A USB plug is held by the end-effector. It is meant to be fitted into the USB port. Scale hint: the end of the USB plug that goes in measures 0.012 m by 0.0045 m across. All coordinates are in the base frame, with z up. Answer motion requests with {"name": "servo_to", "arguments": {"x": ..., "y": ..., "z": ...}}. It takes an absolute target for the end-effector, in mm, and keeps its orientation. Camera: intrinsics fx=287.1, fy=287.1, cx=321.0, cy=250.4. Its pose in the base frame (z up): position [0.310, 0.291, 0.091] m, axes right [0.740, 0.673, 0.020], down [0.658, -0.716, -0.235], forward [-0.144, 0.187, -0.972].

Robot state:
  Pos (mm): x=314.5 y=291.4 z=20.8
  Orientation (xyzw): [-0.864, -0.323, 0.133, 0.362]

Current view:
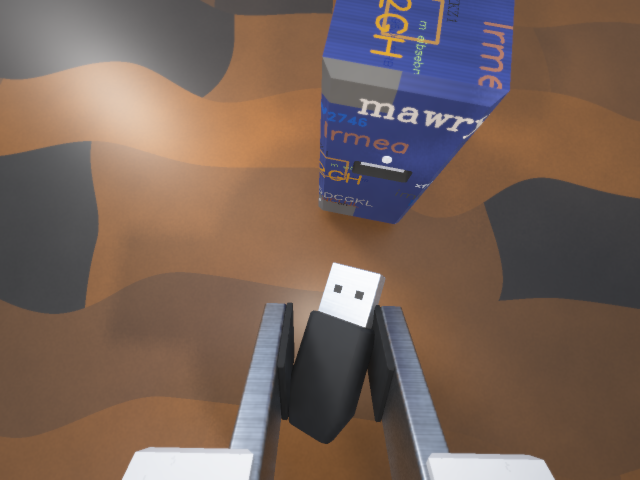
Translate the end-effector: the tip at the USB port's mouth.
{"name": "servo_to", "arguments": {"x": 303.9, "y": 309.5, "z": 28.8}}

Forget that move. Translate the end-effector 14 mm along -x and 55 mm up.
{"name": "servo_to", "arguments": {"x": 300.5, "y": 291.4, "z": 75.8}}
